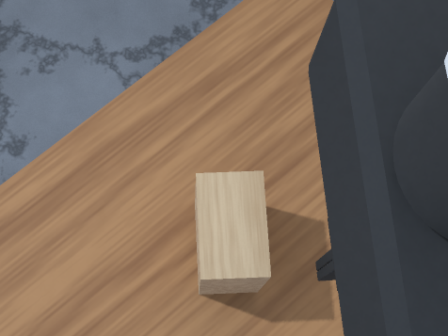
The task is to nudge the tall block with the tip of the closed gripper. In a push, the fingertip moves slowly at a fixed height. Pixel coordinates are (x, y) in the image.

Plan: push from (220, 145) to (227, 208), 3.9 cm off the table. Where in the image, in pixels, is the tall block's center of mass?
(228, 236)

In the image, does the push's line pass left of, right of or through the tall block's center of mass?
Through it

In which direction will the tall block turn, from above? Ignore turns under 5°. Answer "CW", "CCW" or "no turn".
no turn
